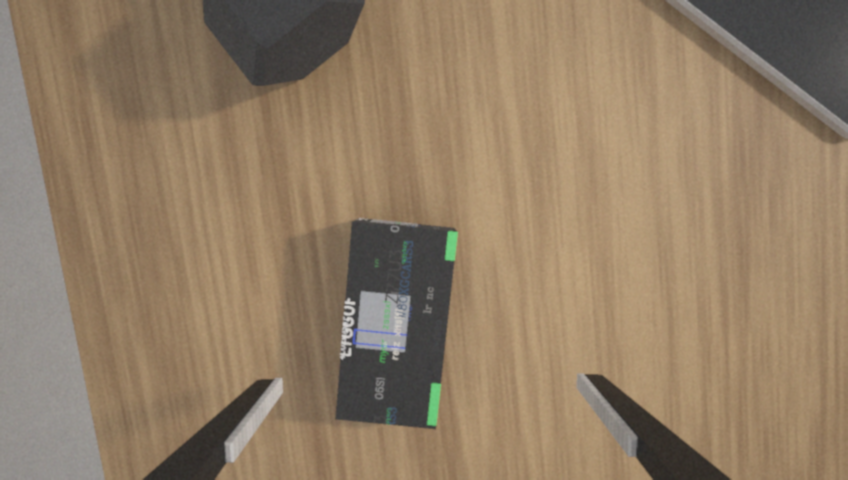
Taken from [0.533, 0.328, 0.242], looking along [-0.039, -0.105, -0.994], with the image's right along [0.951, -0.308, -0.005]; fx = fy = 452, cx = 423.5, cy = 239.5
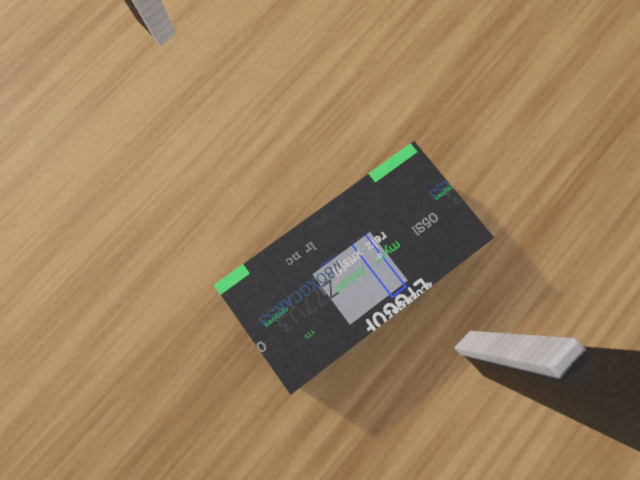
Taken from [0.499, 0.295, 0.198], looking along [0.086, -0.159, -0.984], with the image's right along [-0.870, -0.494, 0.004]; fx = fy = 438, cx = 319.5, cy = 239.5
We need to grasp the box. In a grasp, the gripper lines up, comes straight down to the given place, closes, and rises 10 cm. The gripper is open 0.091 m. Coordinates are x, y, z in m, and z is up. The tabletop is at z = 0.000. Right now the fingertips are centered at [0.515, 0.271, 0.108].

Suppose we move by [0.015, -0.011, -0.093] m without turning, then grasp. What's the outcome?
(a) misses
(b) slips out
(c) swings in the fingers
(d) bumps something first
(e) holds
d

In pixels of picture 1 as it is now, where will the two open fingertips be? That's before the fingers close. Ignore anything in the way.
[373, 318] and [550, 315]

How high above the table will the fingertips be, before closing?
0.015 m

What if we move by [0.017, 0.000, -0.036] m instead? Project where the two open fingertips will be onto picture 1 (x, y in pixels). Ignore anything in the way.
[353, 332] and [588, 328]

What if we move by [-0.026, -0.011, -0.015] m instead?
[236, 416] and [498, 412]
